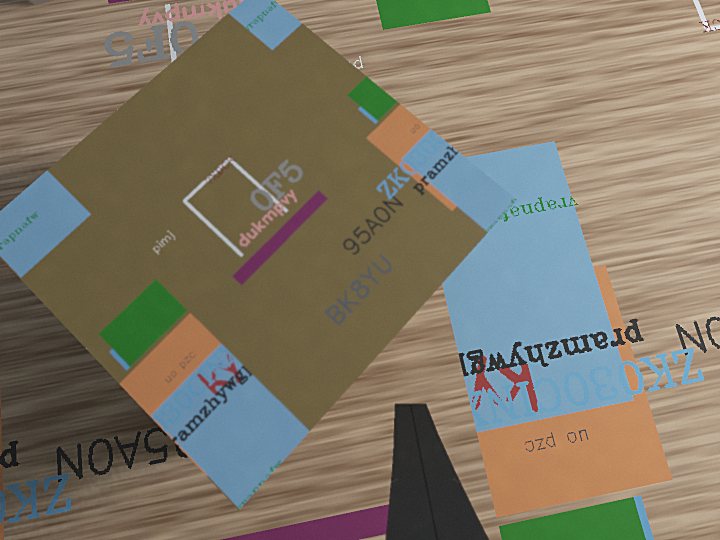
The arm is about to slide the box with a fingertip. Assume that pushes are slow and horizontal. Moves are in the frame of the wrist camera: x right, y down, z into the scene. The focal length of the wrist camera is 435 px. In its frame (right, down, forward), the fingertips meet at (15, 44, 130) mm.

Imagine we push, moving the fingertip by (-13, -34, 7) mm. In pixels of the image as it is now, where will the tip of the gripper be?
(365, 298)

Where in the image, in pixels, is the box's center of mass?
(281, 258)

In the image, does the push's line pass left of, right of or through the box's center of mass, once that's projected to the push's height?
Right of it

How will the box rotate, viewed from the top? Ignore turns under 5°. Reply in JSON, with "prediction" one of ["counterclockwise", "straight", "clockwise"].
{"prediction": "counterclockwise"}

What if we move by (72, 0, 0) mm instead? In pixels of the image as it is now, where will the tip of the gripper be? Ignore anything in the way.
(651, 416)

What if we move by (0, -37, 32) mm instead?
(399, 288)

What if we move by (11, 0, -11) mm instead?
(453, 429)

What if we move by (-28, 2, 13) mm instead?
(320, 409)

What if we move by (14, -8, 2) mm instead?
(454, 385)

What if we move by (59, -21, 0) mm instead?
(606, 345)

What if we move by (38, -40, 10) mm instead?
(525, 281)
